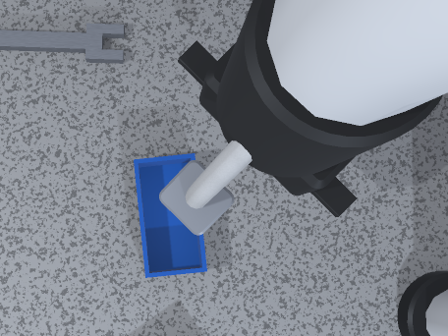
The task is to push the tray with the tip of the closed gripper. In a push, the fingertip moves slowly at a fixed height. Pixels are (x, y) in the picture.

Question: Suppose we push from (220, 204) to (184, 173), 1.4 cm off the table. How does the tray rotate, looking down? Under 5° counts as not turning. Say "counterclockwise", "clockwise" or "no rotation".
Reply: counterclockwise
